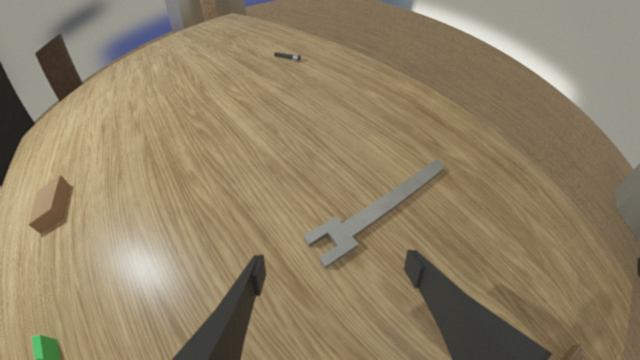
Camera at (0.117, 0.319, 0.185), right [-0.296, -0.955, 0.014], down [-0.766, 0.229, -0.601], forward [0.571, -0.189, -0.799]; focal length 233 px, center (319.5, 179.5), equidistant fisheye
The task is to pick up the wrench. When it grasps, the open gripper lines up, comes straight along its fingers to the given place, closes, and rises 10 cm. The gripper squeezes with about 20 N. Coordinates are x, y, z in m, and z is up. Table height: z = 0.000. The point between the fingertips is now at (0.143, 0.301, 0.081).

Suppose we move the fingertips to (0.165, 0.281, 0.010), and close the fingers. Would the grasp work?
No.

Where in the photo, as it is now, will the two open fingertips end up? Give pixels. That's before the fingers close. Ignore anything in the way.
(302, 256) and (385, 253)

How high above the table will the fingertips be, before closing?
0.010 m
